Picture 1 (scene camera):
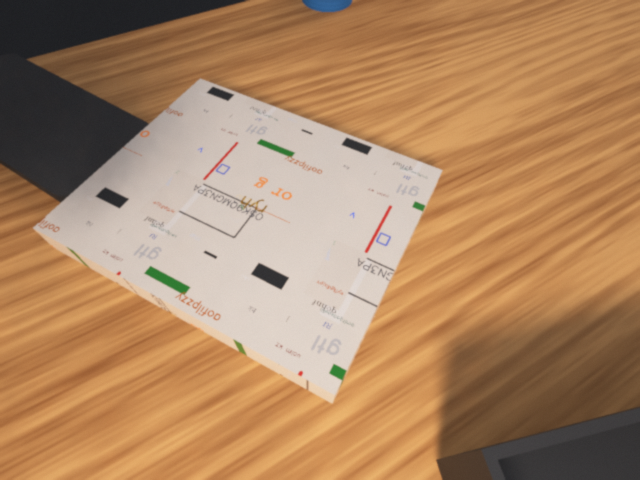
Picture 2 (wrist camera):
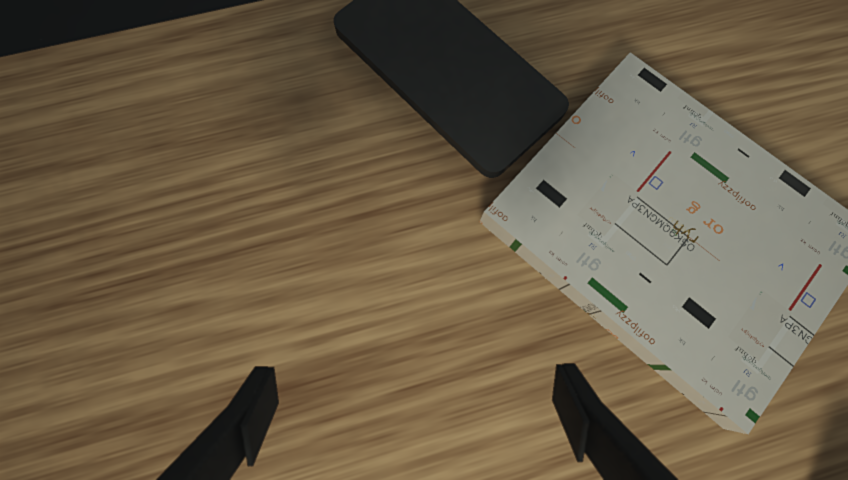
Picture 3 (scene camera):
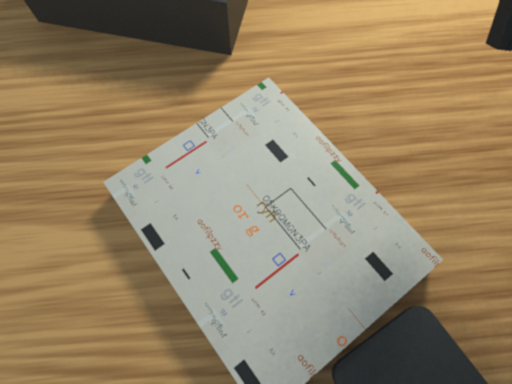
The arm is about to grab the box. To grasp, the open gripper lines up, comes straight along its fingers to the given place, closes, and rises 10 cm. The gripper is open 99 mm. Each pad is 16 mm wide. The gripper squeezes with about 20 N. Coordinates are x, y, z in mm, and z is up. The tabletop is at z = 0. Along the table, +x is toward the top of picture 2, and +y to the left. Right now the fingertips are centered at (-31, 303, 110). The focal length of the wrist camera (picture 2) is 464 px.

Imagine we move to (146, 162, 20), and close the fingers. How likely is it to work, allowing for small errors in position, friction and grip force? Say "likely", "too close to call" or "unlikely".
unlikely

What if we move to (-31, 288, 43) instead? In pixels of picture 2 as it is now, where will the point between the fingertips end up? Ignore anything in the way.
(445, 377)

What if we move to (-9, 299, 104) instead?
(428, 321)
